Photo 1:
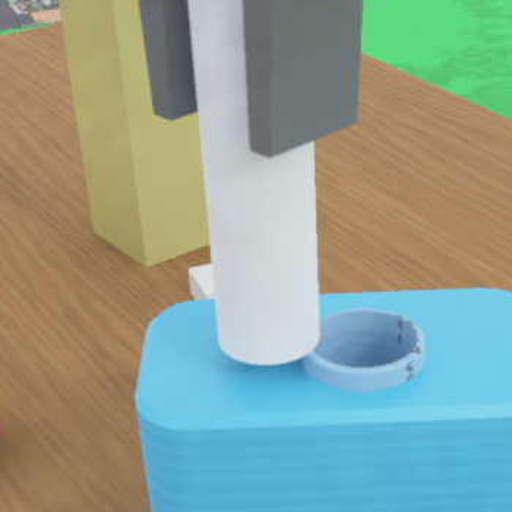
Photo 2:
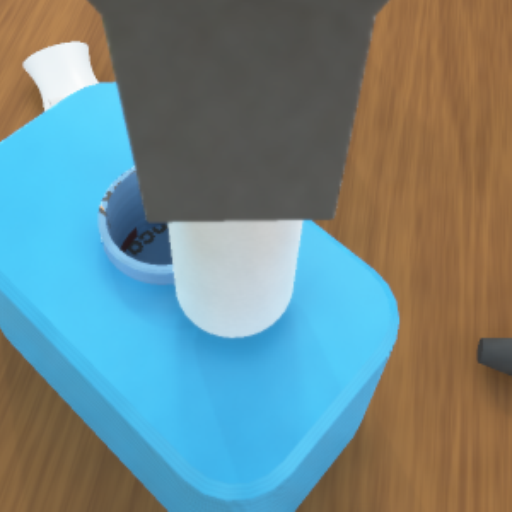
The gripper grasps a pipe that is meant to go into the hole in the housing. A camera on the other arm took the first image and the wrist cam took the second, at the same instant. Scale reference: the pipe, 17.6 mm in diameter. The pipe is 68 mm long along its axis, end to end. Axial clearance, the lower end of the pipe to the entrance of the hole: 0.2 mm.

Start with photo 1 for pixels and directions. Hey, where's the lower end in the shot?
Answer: (269, 337)
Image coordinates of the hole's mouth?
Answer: (363, 338)
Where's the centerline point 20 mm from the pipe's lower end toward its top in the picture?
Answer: (262, 233)
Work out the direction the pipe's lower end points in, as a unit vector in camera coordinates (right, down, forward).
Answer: [0.03, 0.80, 0.59]
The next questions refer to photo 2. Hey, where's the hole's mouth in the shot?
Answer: (166, 211)
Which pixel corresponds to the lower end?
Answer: (234, 280)
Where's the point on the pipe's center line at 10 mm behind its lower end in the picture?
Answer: (235, 248)
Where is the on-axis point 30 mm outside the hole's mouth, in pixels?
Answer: (151, 89)
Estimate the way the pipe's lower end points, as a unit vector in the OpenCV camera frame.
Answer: [-0.06, 0.63, 0.77]
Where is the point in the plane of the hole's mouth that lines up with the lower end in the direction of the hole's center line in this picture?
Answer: (234, 281)
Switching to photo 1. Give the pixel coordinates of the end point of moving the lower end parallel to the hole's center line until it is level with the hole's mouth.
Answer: (269, 338)
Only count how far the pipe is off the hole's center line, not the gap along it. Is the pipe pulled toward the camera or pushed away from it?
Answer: pushed
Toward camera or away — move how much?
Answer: 1 mm toward the camera.
